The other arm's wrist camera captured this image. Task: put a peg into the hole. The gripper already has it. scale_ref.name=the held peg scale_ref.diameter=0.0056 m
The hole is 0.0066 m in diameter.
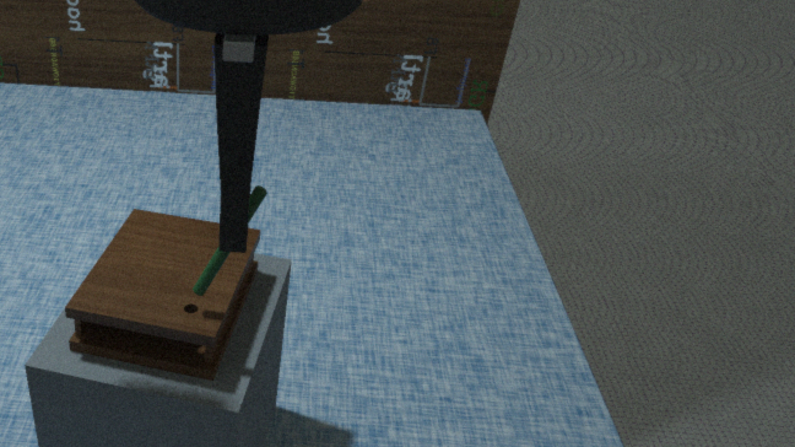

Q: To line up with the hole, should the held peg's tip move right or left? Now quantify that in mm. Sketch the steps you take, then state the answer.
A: Leading end at (197, 292), hole at (191, 308)
Gap along the axis ≈ 9.5 mm
Pushed straight in, it lands at (197, 309)
Its miss has a component of 6.3 px right
Scale that way ≈ 2.25 px/mm
Offset = 6.3 / 2.25 = 2.8 mm
Answer: 2.8 mm left

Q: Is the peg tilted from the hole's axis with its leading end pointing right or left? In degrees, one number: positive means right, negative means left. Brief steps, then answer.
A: Leading end at (197, 292)
50 mm back along its center line: (255, 198)
If it were straight, that would be at (199, 191)
The difference has a component of 57.3 px right
At about 2.49 px/mm, that's 57.3 / 2.49 = 23.0 mm
Its rear end leans asin(23.0 / 50) = 27° that way, so its leading end points left
Answer: -27

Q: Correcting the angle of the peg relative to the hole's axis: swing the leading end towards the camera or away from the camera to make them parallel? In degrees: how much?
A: 7° away
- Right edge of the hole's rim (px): (198, 308)
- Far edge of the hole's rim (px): (191, 304)
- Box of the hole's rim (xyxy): [183, 304, 198, 313]
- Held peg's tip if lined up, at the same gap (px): (191, 291)
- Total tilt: 28°
